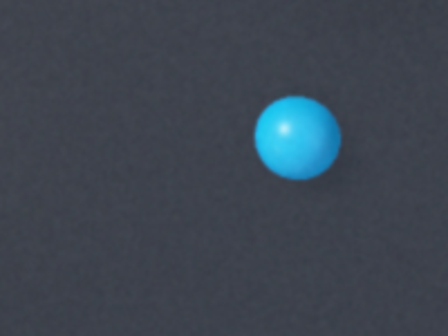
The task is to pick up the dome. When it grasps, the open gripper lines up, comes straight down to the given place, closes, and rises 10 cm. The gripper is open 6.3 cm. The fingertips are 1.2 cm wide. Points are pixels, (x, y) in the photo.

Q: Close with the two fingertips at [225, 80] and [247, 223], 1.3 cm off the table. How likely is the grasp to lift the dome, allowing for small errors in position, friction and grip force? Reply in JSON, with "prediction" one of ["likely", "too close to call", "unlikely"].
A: {"prediction": "unlikely"}
